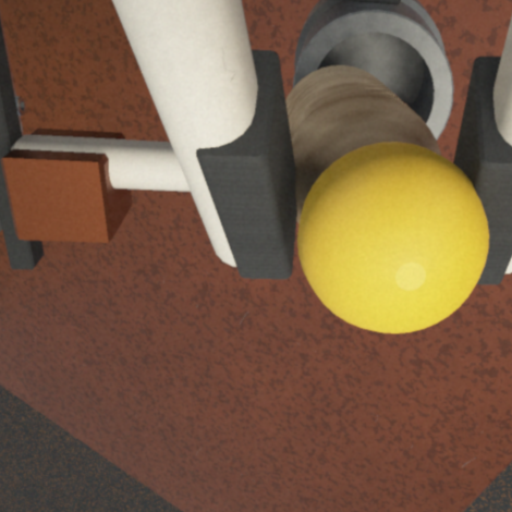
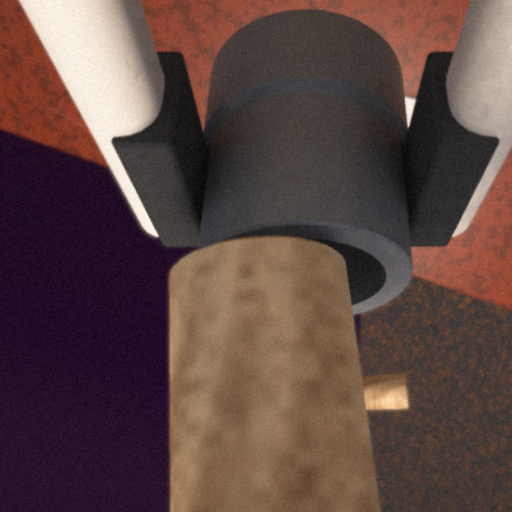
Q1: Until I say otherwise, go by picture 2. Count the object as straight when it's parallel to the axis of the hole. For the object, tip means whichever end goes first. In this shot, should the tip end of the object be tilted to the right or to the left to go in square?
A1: It should be tilted to the right.

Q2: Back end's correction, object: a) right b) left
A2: b

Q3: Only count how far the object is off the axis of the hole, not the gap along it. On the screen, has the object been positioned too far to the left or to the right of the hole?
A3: It has been positioned too far to the left.

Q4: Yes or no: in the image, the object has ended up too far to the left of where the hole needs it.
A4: Yes

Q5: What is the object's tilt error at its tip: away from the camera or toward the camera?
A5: The tip is off by 6° toward the camera.

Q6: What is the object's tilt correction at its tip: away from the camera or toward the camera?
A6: The tip needs 6° away from the camera.

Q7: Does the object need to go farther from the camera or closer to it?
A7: Farther from the camera, by 6.4 mm.

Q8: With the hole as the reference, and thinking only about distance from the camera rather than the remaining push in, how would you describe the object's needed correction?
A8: Further from the camera
